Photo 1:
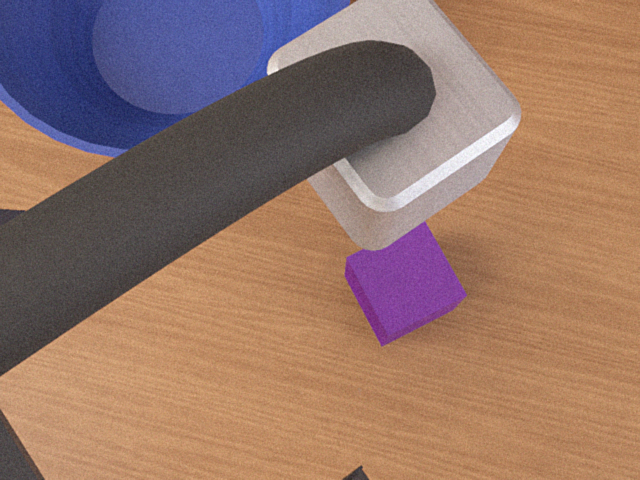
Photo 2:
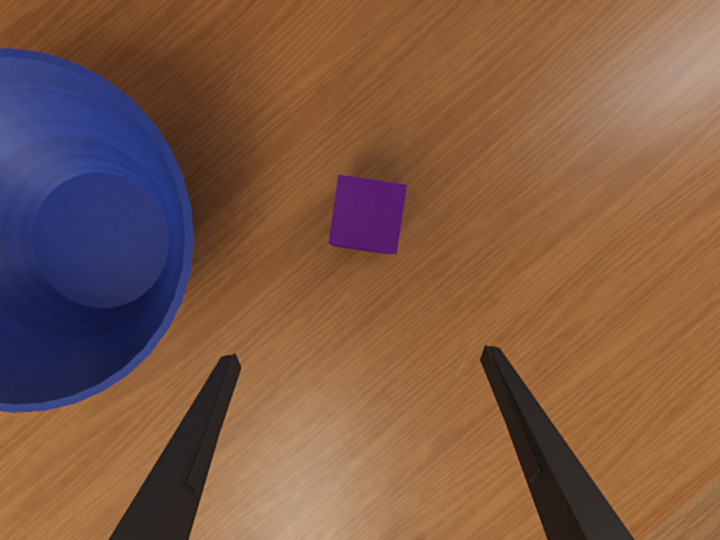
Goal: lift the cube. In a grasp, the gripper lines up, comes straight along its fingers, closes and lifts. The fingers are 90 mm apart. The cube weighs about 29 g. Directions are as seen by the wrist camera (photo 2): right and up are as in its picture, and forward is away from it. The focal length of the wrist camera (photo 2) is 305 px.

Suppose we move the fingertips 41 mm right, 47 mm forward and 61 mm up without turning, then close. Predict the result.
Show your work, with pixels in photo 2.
Open fingertips: (353, 216) and (524, 211)
Their height above the table: 11 mm
Way in: a finger hits the cube at (353, 246).
Answer: A finger hits the cube on the way in.

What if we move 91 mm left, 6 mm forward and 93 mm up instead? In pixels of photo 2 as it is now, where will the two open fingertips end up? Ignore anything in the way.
(11, 116) and (243, 110)

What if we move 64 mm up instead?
(239, 186) and (481, 179)

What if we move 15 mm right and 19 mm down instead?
(279, 411) and (522, 403)

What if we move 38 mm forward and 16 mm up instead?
(269, 306) and (451, 300)

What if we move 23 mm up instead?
(239, 298) and (481, 290)

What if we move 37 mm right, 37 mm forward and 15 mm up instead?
(344, 308) and (527, 302)

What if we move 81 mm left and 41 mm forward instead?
(111, 336) and (290, 330)
